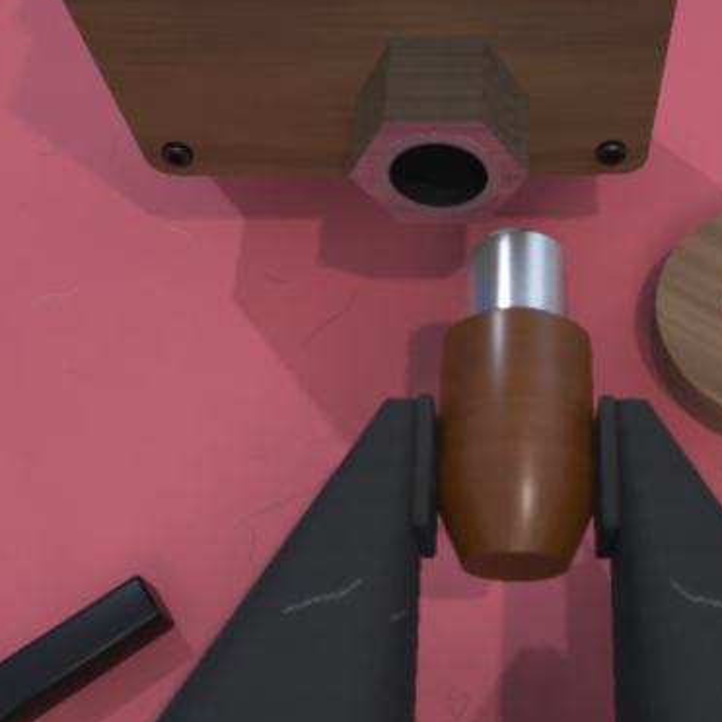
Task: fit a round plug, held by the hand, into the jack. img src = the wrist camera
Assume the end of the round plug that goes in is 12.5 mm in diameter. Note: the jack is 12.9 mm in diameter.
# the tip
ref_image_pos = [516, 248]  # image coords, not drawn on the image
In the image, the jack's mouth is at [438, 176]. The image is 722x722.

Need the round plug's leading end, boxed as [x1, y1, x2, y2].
[481, 227, 551, 267]
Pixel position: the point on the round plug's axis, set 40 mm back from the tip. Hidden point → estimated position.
[515, 563]
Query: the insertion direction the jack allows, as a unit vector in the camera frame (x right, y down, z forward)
[0.02, -0.90, 0.43]
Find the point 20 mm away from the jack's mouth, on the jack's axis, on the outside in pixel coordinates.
[432, 308]
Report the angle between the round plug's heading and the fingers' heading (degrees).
0 deg
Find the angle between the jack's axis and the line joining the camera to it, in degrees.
51 deg
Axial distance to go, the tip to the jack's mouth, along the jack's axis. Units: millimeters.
12 mm
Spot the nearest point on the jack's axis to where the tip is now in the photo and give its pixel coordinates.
[434, 251]
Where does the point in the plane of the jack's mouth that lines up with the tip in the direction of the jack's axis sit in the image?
[517, 172]
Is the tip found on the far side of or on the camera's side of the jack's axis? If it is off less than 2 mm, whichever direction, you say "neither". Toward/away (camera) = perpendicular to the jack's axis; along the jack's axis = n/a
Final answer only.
neither
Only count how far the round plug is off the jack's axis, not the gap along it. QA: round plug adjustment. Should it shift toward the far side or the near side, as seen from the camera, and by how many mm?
Far side, 1 mm
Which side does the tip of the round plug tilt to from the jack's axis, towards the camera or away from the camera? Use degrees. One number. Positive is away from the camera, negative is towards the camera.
0
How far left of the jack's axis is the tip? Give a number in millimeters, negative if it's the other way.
-10
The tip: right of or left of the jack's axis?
Right
